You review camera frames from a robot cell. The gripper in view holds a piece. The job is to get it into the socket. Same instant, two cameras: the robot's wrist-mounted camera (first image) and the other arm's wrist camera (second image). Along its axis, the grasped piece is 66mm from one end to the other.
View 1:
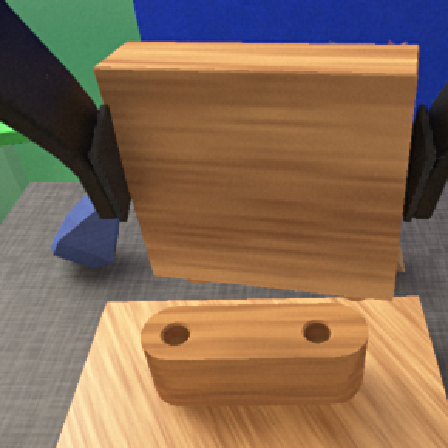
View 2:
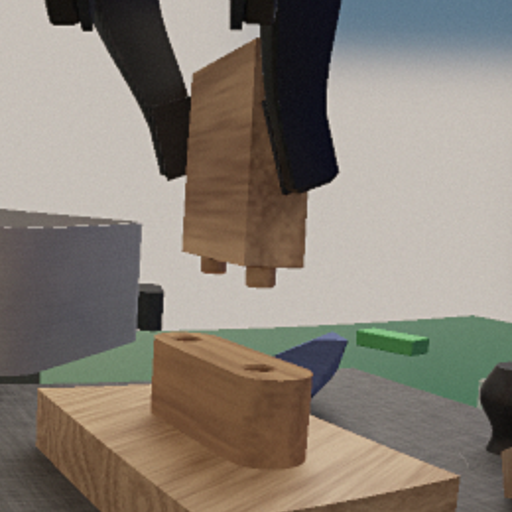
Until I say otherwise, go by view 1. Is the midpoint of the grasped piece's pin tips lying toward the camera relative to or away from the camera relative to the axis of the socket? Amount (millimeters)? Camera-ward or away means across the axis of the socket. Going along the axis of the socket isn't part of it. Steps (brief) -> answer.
View 1: bottom at [276, 284], socket at [246, 332]
View 2: bottom at [234, 279], socket at [220, 352]
Let g be the gap along the axis, d the offset away from view 1's camera, and s the offset to the right in view 1
s ≈ 10.3 mm
In view 1 it looks 13.1 mm out along the axis: 0.66 g + 0.75 d - 0.03 s = 13.1
In view 2 it looks 22.0 mm out along the axis: 0.98 g + 0.11 d - 0.16 s = 22.0
Solving: g = 24.5 mm, d = -3.7 mm
Final answer: Toward, 3.7 mm

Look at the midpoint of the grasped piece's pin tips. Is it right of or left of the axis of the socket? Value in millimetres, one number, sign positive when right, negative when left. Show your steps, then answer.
Bottom at [276, 284], socket at [246, 332]
Gap along the axis ≈ 24.5 mm
Pushed straight in, it lands at [278, 338]
Its miss has a component of 31.5 px right
Scale that way ≈ 3.05 px/mm
Offset = 31.5 / 3.05 = 10.3 mm
Final answer: 10.3

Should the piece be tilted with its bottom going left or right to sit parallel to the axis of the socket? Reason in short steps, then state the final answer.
Bottom at [276, 284]
50 mm back along its center line: [261, 127]
If it were straight, that would be at [268, 128]
The difference has a component of 6.6 px left
At about 4.3 px/mm, that's 6.6 / 4.3 = 1.5 mm
Its top leans asin(1.5 / 50) = 2° that way, so its bottom points right
Final answer: Left

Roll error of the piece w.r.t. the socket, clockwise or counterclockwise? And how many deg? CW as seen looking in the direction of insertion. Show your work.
Across its bottom, its midline runs from [188, 274] to [369, 294]
Matched to the socket, that would run from [184, 288] to [369, 280]
So it's rolled about 12° clockwise
Final answer: Clockwise, 12°

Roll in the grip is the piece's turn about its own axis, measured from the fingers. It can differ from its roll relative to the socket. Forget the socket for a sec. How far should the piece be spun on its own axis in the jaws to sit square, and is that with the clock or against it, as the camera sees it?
13 degrees against the clock
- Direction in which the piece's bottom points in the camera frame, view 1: [0.06, 0.76, 0.65]
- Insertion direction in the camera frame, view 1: [0.03, 0.75, 0.66]
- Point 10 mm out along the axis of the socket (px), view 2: [222, 321]
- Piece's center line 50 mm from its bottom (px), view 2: [243, 113]
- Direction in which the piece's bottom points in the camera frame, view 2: [-0.06, 0.99, -0.13]
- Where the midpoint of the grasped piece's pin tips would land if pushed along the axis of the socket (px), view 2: [229, 359]

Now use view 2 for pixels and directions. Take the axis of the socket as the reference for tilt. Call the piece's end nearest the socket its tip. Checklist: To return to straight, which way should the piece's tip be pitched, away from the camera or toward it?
The tip should be pitched 2° away from the camera.

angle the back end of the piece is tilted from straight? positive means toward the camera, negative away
-2°
